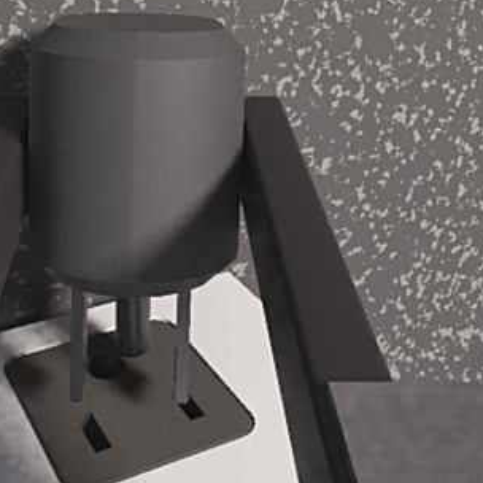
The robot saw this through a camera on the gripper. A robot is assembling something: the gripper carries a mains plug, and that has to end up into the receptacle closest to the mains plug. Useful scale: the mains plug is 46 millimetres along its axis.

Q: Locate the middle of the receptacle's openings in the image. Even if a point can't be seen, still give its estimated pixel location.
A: (123, 392)
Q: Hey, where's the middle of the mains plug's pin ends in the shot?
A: (130, 371)
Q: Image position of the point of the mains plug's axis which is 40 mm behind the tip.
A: (138, 66)
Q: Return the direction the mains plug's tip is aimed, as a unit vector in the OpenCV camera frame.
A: [-0.03, 0.99, 0.10]
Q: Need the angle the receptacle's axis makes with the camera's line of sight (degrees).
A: 53°
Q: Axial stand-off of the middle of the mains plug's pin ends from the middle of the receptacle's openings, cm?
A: 0.29 cm
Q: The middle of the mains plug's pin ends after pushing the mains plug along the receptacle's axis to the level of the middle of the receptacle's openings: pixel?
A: (130, 390)
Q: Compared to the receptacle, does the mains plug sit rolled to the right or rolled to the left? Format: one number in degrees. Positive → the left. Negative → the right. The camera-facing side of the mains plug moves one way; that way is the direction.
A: 26
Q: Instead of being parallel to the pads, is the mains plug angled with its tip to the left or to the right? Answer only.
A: Left
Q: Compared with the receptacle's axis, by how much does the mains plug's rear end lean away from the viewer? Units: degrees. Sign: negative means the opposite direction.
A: 10
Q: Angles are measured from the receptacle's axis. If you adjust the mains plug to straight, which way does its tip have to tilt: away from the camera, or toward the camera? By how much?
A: Away from the camera, 10 degrees
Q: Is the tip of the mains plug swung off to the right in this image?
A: No.
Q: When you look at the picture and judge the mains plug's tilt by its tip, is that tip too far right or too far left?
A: The tip is too far left.
